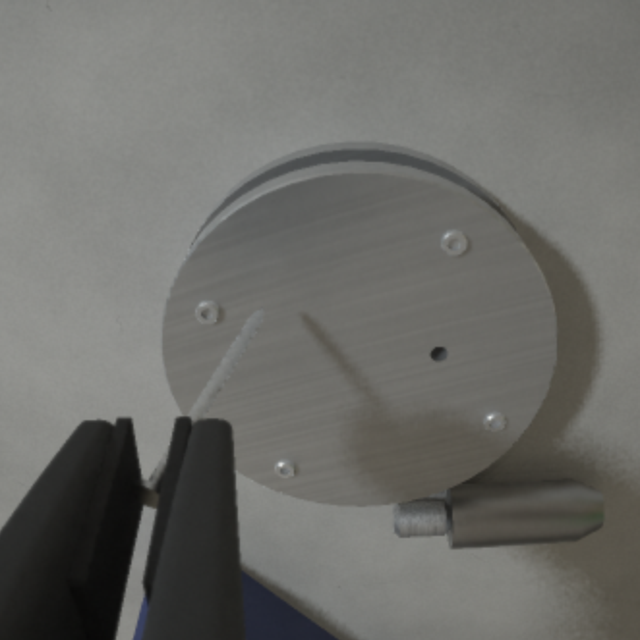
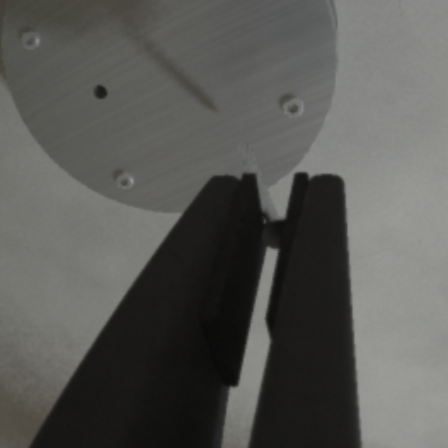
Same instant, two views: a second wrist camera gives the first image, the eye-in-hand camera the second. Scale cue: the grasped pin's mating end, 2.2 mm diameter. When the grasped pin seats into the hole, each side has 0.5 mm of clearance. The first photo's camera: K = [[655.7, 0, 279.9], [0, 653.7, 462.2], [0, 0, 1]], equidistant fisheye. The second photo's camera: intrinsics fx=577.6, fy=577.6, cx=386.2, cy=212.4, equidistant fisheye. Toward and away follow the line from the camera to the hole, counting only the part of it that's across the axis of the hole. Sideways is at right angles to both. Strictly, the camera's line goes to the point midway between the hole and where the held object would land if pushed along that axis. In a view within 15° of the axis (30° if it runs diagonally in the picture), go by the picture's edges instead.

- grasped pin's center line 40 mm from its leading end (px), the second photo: (278, 234)
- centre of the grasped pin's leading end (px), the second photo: (242, 142)

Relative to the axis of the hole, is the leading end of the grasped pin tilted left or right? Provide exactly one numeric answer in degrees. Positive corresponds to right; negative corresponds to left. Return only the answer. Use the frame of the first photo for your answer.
16.6
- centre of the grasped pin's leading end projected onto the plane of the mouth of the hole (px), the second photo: (246, 127)
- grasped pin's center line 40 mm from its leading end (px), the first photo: (148, 496)
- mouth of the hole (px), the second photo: (100, 92)
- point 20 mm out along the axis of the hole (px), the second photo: (65, 139)
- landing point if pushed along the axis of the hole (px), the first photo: (267, 290)
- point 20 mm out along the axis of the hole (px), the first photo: (453, 422)

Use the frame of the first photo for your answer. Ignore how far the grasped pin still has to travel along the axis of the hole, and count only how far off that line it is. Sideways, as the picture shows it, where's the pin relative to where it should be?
Too far left

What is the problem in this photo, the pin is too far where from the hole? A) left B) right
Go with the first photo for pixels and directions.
A
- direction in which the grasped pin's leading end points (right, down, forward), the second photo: [-0.35, -0.43, 0.83]

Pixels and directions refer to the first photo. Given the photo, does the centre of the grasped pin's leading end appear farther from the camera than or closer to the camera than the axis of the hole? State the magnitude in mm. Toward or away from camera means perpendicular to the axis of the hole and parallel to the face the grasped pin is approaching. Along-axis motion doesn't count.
closer, 14 mm

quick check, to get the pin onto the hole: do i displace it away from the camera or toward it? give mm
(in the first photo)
away from the camera, 14 mm
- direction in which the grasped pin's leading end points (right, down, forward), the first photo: [0.35, -0.74, 0.58]
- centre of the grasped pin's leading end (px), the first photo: (263, 307)

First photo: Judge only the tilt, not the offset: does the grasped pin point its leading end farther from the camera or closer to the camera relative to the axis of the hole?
closer
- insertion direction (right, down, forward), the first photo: [0.08, -0.67, 0.74]
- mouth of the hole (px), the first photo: (439, 354)
